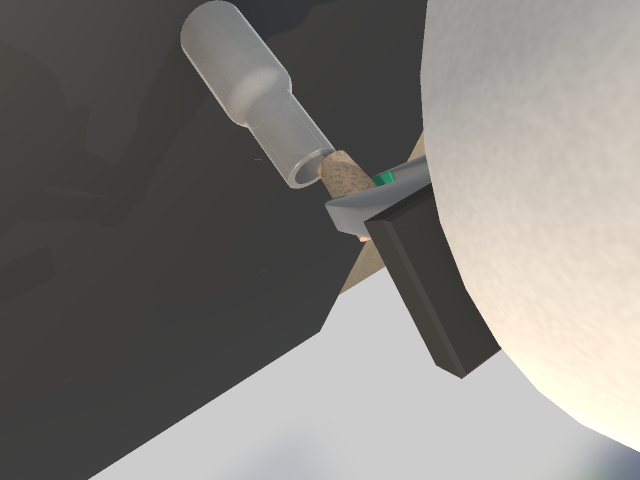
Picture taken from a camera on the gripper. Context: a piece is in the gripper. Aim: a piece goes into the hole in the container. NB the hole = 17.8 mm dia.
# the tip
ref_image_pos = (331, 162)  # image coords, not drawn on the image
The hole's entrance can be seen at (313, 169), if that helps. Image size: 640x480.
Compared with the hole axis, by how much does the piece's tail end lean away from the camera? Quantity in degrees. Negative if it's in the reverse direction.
-0.2
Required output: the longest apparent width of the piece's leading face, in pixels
34 px
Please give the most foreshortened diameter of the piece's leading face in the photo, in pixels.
14 px
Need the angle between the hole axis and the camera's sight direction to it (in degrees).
64.5 degrees
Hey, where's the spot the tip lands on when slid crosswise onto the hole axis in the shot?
(317, 174)
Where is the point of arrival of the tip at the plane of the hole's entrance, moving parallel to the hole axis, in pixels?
(327, 157)
